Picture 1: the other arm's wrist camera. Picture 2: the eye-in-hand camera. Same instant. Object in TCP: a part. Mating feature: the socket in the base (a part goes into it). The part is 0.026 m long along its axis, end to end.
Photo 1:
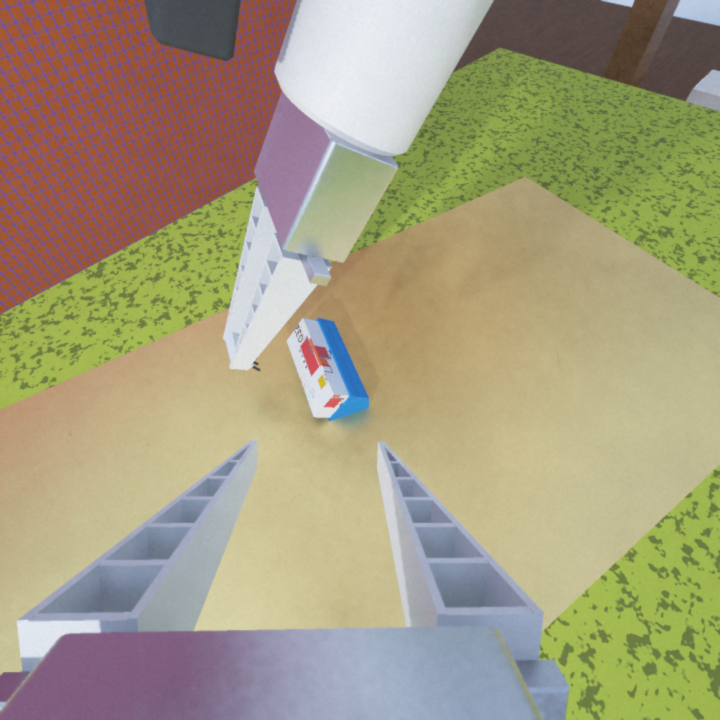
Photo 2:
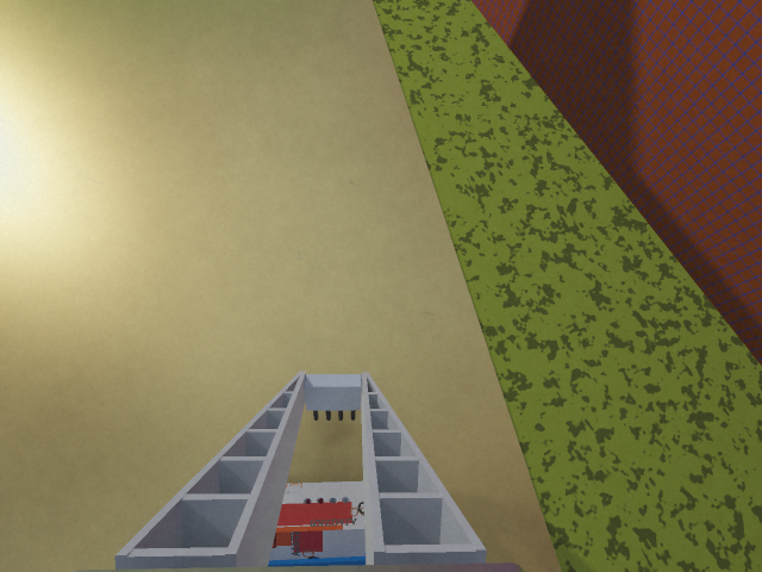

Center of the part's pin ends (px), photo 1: (256, 361)
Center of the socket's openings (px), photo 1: (302, 357)
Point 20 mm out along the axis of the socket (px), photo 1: (278, 354)
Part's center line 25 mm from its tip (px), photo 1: (232, 347)
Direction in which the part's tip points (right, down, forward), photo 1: [0.43, 0.36, 0.83]
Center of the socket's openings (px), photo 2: (327, 500)
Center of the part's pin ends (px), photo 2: (334, 418)
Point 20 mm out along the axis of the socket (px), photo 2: (327, 458)
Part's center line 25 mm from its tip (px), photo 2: (333, 381)
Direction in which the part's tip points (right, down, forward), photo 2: [-0.05, 0.75, 0.66]
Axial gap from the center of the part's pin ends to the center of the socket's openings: 30 mm
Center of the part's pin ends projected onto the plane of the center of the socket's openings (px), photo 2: (334, 478)
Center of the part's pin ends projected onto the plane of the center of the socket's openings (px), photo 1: (293, 366)
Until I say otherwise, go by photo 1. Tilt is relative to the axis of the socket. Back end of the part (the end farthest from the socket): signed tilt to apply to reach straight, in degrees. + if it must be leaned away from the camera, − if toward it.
19°
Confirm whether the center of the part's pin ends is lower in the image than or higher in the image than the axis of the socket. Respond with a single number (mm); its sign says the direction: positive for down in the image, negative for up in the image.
+7
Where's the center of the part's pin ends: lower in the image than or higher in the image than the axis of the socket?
Lower
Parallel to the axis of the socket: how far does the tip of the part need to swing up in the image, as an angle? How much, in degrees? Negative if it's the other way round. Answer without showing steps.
+16
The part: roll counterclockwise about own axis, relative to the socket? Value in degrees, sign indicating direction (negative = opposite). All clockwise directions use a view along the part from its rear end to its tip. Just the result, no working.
-2
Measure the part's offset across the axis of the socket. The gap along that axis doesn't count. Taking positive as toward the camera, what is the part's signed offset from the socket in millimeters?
-11 mm
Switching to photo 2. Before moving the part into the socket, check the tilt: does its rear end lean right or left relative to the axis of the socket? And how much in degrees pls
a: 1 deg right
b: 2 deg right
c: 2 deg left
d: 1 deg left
c
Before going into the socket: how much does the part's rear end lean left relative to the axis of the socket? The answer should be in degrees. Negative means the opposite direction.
+2
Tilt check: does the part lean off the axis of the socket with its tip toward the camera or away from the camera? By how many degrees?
Away, 25 deg
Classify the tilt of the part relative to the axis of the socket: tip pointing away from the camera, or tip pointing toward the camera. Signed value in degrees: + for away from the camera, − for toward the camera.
+25
